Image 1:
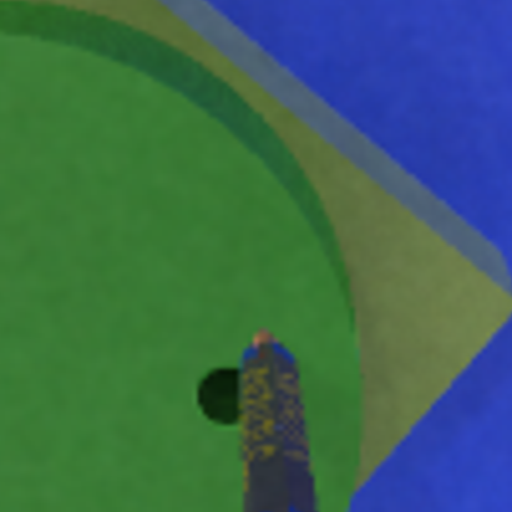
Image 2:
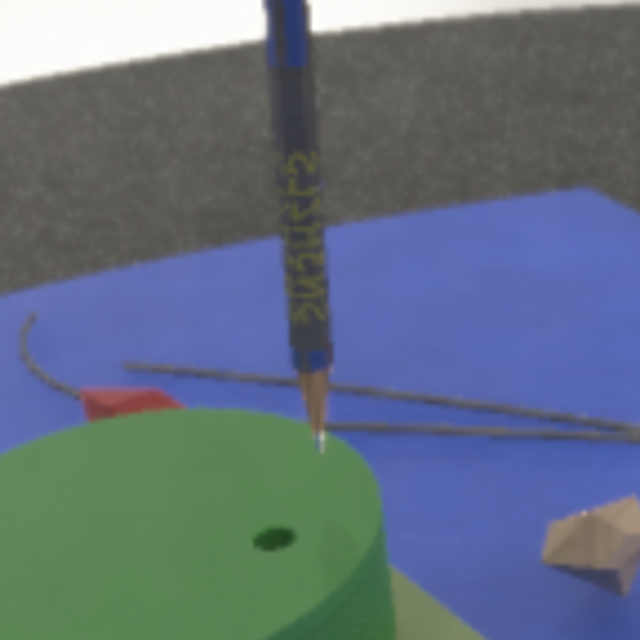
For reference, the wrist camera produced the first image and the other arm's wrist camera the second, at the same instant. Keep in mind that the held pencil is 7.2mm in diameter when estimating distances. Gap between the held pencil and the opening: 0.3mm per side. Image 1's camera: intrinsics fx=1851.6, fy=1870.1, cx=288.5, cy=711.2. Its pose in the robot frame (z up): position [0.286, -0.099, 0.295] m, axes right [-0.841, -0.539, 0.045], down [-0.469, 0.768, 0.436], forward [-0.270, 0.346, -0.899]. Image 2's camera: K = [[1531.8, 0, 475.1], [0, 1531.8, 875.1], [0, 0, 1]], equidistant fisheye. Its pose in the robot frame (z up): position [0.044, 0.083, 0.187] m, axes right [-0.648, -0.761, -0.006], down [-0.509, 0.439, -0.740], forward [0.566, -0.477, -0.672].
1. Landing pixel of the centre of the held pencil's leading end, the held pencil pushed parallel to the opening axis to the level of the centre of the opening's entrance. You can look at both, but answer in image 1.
(264, 304)
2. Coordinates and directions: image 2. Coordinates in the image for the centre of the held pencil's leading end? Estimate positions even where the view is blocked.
(319, 453)
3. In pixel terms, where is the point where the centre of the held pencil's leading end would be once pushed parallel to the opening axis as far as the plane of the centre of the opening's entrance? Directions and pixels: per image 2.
(326, 502)
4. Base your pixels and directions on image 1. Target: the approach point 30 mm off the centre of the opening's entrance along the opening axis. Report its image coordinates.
(219, 484)
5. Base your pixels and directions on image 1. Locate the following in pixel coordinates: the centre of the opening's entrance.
(226, 397)
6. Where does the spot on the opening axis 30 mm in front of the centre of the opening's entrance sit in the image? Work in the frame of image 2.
(249, 385)
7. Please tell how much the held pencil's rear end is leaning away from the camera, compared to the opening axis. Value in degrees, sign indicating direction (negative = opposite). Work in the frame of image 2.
1.0
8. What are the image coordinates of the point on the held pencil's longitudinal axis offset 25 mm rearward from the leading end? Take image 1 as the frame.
(269, 389)
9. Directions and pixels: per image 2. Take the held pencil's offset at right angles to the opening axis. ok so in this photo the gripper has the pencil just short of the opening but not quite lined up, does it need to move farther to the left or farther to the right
farther to the left
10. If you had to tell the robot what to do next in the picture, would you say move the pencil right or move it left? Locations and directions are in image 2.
I'd say move it left.
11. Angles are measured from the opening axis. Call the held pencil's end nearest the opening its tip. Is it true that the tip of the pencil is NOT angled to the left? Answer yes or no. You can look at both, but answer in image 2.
no
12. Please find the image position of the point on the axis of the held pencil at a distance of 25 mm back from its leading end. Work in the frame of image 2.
(309, 323)
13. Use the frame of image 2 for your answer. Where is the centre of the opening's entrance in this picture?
(274, 536)
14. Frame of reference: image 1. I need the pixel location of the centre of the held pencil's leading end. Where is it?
(263, 329)
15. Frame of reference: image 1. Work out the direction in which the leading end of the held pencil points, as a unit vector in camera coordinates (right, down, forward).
[-0.04, -0.45, 0.89]
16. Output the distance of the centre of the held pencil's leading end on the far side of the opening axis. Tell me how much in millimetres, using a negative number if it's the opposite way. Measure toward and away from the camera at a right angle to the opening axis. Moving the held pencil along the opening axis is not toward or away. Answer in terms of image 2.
9.0
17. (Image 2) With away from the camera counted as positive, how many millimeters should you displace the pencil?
-9.0 mm
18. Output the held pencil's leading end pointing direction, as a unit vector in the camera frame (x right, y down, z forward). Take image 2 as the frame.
[0.02, 0.73, 0.68]
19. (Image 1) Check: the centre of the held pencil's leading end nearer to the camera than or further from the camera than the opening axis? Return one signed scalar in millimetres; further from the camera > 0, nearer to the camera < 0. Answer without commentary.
-12.9
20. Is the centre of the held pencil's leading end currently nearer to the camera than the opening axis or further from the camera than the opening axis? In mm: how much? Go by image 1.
12.9 mm nearer
